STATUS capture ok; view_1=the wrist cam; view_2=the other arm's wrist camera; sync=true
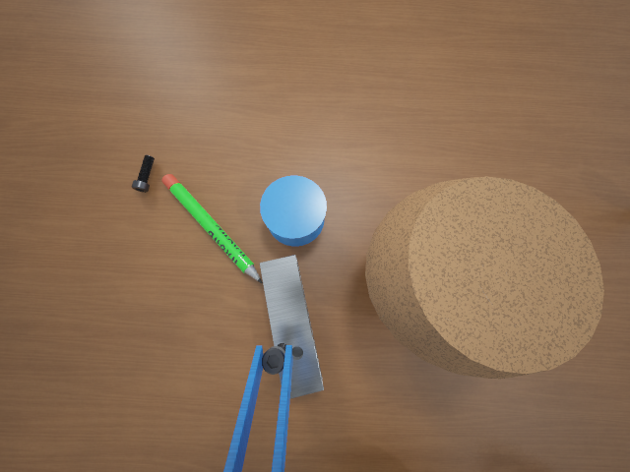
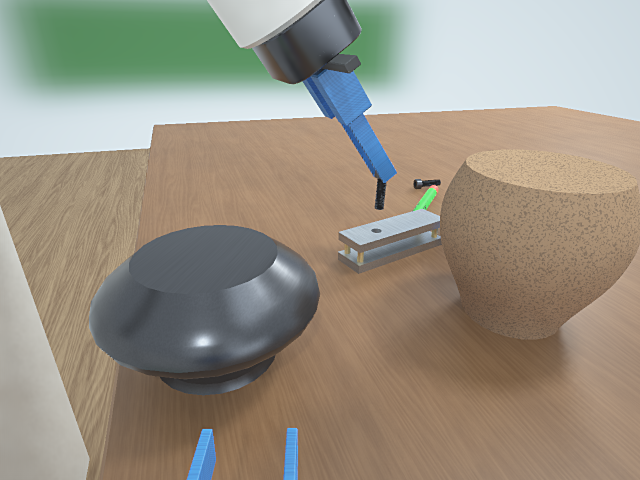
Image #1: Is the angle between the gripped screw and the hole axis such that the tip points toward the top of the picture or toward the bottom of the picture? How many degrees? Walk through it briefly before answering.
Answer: Tip at [282, 349]
30 mm back along its center line: [274, 360]
If it were straight, that would be at [275, 362]
The difference has a component of 2.7 px toward the top of the picture
At about 2.1 px/mm, that's 2.7 / 2.1 = 1.3 mm
Its rear end leans asin(1.3 / 30) = 2° that way, so its tip points toward the bottom of the picture
=> down, 2 degrees
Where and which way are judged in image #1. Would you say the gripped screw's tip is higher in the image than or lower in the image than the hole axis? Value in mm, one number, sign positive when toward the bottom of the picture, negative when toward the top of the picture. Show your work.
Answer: Tip at [282, 349], hole at [297, 353]
Gap along the axis ≈ 15.4 mm
Pushed straight in, it lands at [284, 344]
Its miss has a component of 9.0 px toward the top of the picture
Scale that way ≈ 1.54 px/mm
Offset = 9.0 / 1.54 = 5.8 mm
=> -5.8
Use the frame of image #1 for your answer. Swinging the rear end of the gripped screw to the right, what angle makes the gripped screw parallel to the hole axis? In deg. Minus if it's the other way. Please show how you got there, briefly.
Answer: Tip at [282, 349]
30 mm back along its center line: [274, 360]
If it were straight, that would be at [275, 362]
The difference has a component of 1.5 px to the left
At about 1.93 px/mm, that's 1.5 / 1.93 = 0.8 mm
Its rear end leans asin(0.8 / 30) = 2° that way, so its tip points to the right
=> 2
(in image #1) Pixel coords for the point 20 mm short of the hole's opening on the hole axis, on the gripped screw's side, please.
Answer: [295, 361]
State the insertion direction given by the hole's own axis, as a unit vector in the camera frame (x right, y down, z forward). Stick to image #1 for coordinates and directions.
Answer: [-0.02, 0.22, 0.97]
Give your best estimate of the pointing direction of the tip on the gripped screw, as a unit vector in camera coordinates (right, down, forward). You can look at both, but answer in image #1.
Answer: [0.01, 0.27, 0.96]
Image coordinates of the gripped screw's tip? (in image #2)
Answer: [379, 208]
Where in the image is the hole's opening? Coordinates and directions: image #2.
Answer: [376, 230]
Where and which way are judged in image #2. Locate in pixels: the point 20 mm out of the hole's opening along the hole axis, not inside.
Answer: [378, 207]
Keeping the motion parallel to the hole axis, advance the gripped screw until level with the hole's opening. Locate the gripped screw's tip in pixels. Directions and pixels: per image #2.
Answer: [377, 225]
